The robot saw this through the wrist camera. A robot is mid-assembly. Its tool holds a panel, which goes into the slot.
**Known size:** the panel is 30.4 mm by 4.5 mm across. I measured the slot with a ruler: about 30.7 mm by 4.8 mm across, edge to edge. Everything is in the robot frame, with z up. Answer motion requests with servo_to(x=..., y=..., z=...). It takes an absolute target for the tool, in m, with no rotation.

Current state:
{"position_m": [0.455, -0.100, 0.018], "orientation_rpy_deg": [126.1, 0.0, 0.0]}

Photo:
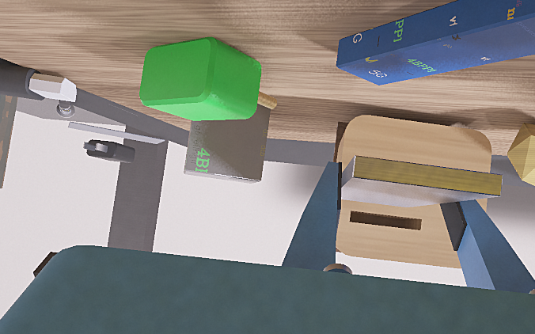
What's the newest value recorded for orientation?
[126.1, 0.0, 0.0]
